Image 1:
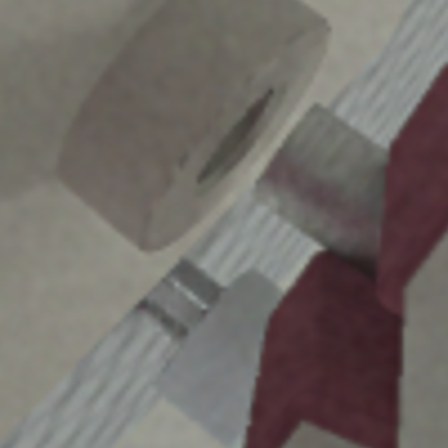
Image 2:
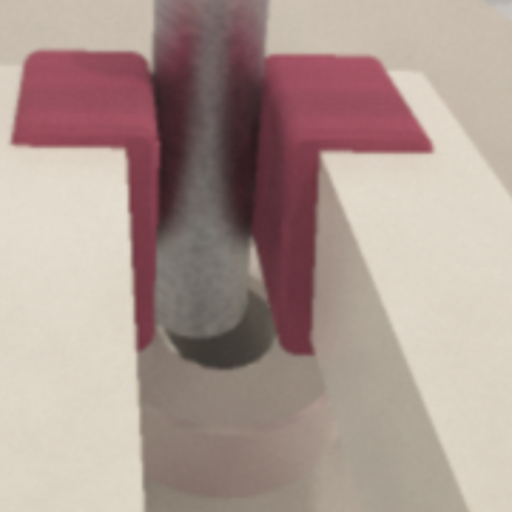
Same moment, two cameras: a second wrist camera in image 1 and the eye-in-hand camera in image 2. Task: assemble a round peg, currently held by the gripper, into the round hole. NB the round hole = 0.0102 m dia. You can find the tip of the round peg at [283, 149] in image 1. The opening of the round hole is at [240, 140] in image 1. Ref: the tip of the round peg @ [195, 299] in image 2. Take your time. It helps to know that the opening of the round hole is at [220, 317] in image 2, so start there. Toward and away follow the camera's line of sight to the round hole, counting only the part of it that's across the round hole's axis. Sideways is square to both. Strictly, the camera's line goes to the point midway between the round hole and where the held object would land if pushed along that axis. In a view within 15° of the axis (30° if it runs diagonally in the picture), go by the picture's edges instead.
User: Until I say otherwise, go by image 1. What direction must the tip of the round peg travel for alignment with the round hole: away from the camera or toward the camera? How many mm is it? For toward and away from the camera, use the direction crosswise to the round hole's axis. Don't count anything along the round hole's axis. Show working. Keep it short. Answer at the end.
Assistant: Image 1: tip at [283, 149], round hole at [240, 140]
Image 2: tip at [195, 299], round hole at [220, 317]
Let g be the gap along the axis, d the offset away from image 1's camera, and s the offset downward in image 1
s ≈ -1.6 mm
In image 1 it looks 3.0 mm out along the axis: 0.98 g + 0.19 d = 3.0
In image 2 it looks 1.2 mm out along the axis: 0.66 g + 0.69 d - 0.29 s = 1.2
Solving: g = 3.5 mm, d = -2.3 mm
So: 2.3 mm away
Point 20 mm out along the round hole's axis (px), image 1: [441, 293]
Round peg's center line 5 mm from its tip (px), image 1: [336, 185]
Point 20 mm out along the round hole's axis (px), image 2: [234, 151]
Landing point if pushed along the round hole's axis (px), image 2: [193, 326]
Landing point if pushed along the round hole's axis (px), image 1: [248, 121]
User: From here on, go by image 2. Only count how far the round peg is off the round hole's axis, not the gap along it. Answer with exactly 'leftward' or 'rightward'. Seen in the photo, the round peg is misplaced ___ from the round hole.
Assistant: leftward
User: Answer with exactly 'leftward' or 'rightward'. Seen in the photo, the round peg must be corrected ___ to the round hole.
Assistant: rightward
